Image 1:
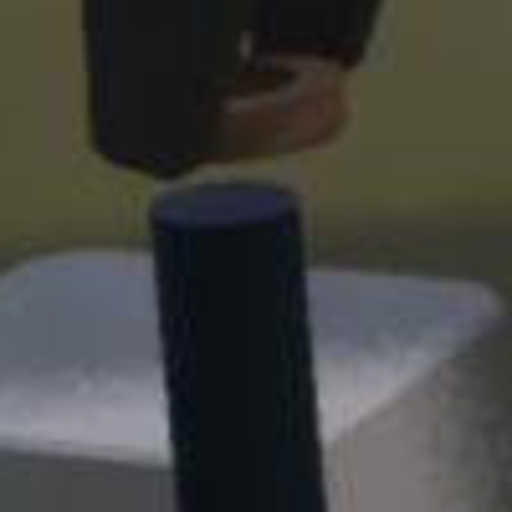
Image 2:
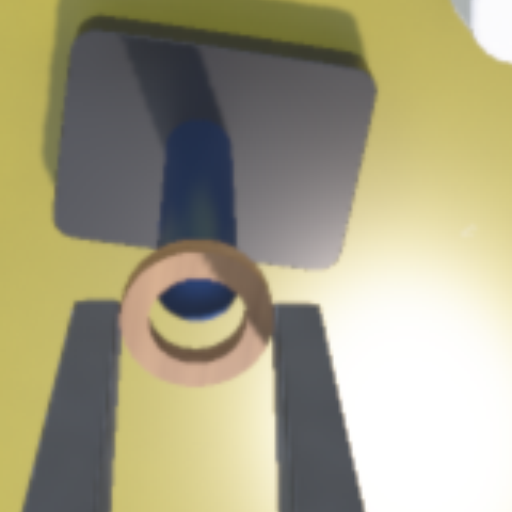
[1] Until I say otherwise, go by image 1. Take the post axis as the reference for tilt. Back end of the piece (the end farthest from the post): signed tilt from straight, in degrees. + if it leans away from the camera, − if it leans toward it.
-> 3°
